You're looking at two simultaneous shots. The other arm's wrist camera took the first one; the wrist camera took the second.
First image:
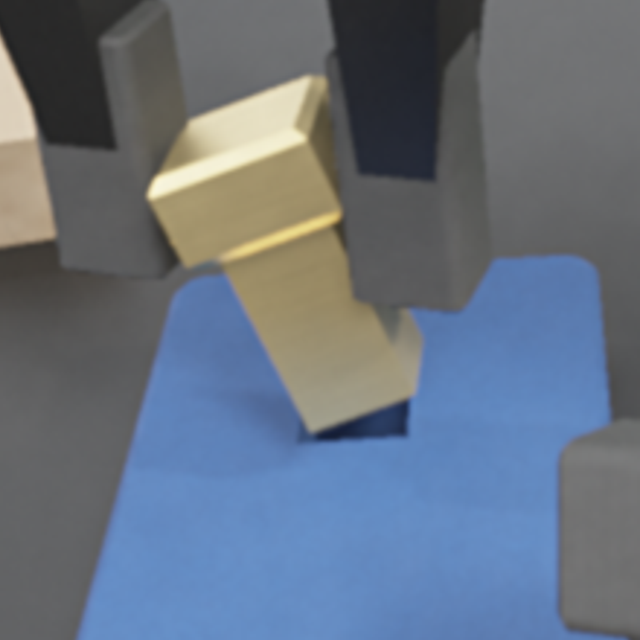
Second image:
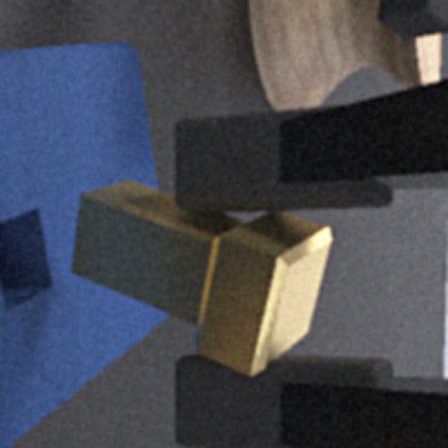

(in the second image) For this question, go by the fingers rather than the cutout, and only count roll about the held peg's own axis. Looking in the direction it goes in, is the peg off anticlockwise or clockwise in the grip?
anticlockwise
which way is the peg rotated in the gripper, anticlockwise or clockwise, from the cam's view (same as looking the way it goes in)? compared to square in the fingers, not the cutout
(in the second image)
anticlockwise
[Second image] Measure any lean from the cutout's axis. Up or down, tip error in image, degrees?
Up 20°
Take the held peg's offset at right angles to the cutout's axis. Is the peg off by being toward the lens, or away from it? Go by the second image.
Away from the lens, 6 mm.
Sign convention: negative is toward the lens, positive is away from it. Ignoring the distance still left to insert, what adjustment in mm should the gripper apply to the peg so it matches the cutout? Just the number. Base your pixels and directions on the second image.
-6
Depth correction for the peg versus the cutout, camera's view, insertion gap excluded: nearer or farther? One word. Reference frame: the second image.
nearer
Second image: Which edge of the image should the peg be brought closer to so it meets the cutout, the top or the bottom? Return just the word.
bottom
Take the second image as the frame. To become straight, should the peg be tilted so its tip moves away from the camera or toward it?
It should be tilted so its tip moves toward the camera.
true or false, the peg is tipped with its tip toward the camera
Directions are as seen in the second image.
false
